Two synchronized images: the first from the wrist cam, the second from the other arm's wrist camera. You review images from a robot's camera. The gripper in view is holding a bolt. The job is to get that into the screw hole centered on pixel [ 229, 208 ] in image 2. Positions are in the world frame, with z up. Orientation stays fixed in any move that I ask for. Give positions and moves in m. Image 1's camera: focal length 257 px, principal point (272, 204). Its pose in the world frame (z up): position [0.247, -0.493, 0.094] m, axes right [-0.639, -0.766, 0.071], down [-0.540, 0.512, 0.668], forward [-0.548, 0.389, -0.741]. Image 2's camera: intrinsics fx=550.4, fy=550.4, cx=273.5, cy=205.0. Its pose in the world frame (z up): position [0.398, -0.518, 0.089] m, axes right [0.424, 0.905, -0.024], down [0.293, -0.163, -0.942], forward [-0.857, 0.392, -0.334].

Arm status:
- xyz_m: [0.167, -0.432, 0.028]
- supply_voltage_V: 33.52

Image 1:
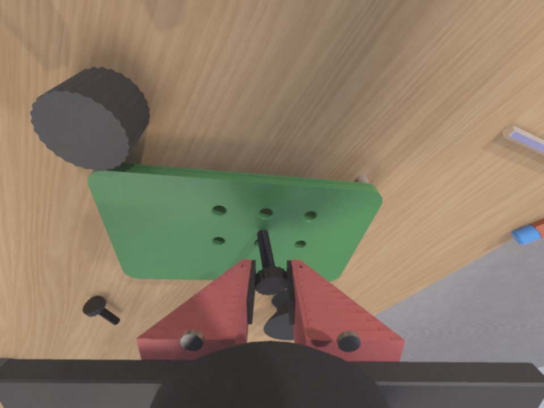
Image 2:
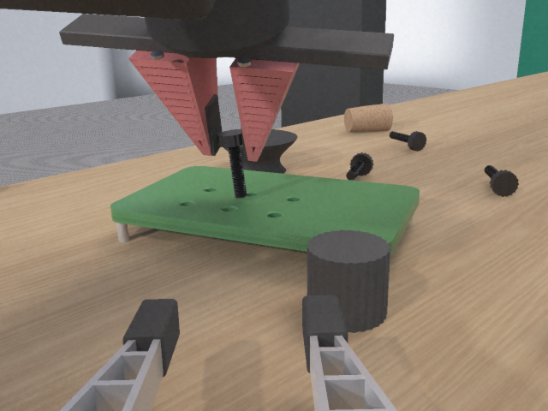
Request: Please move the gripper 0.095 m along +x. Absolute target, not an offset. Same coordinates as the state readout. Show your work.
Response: Now at [0.167, -0.432, 0.028]
Move by [0.095, 0.000, 0.000]
x: 0.167 + 0.095 = 0.262
y: -0.432 + 0.000 = -0.432
z: 0.028 + 0.000 = 0.028
Final answer: [0.262, -0.432, 0.028]
